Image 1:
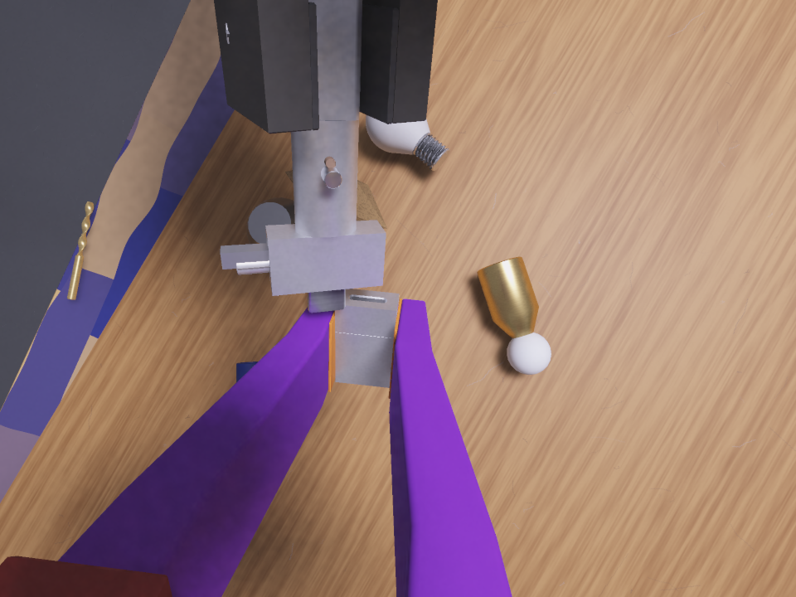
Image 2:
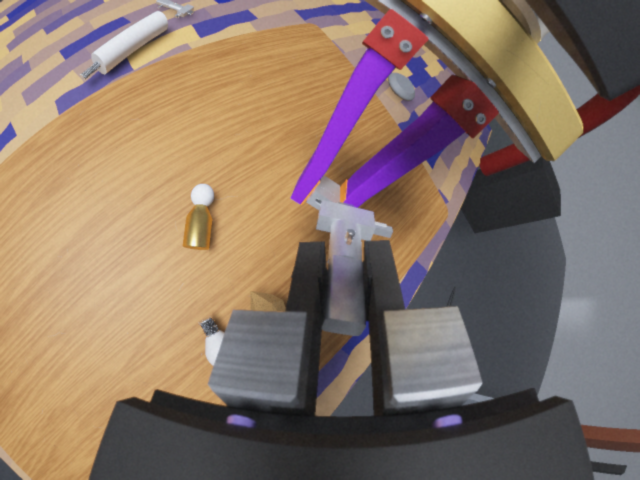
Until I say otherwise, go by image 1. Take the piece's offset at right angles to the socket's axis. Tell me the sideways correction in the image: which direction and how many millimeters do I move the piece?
Right, 9 mm
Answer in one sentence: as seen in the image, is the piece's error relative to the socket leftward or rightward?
Its error is leftward.
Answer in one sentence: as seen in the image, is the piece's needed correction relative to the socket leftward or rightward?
Its needed correction is rightward.
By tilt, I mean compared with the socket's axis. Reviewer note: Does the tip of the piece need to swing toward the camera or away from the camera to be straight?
The tip needs to swing 2° away from the camera.
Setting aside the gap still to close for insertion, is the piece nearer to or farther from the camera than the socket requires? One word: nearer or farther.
nearer
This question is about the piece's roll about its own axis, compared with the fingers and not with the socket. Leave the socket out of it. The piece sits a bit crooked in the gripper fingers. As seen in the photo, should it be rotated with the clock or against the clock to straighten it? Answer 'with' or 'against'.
against
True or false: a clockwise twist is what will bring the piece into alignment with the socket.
True
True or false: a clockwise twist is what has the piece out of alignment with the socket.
False
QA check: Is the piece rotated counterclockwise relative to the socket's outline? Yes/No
Yes
